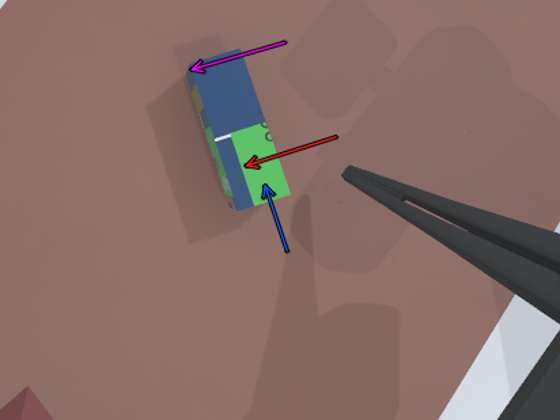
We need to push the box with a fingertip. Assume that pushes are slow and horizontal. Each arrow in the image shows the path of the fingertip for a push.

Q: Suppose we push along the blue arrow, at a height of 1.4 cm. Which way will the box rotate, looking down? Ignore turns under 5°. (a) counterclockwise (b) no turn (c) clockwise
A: b
